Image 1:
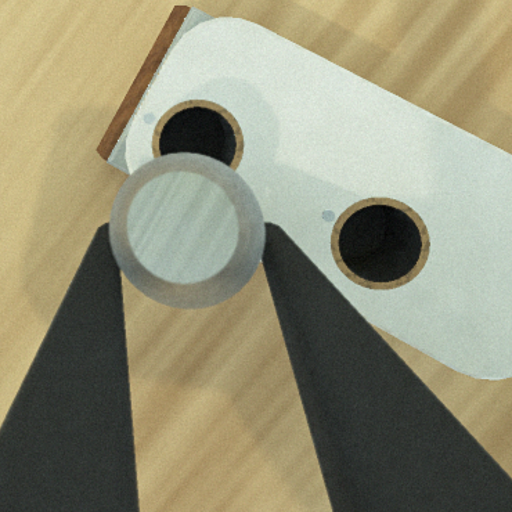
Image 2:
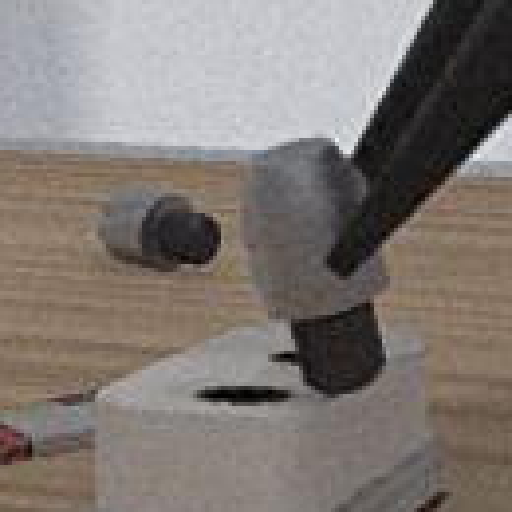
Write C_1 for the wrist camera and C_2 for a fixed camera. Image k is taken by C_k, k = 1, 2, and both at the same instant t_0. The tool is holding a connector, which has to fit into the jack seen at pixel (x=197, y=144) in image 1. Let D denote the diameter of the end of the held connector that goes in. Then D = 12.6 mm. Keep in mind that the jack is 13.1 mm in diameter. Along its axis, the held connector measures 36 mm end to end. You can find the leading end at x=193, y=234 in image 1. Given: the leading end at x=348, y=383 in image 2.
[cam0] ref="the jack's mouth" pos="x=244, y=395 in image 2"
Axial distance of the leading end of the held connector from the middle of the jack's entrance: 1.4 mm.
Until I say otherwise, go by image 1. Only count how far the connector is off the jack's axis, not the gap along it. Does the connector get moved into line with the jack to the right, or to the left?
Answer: right
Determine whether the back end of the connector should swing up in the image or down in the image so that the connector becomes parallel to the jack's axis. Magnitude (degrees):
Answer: down, 15°
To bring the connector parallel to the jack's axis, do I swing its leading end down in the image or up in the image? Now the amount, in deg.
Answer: up, 15°
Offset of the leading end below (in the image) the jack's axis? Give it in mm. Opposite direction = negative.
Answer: 15
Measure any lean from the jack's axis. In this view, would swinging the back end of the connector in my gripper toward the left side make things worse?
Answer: Yes
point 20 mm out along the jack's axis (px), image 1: x=210, y=158
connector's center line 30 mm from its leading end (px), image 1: x=184, y=228
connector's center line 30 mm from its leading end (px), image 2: x=300, y=190
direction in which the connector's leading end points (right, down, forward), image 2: [0.27, 0.88, 0.39]
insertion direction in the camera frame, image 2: [0.02, 0.96, 0.26]
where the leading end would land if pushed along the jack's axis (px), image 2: x=347, y=392
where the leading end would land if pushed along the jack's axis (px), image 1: x=192, y=232
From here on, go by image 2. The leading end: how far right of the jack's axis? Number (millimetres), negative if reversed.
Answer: 15
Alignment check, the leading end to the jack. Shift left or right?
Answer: left
